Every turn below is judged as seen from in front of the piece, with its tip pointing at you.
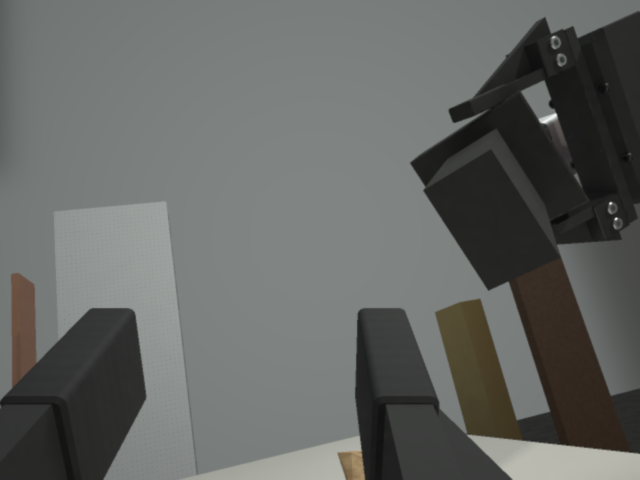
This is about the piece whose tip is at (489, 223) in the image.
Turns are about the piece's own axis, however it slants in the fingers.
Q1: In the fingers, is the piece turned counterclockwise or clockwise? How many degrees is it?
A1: Counterclockwise, 11°
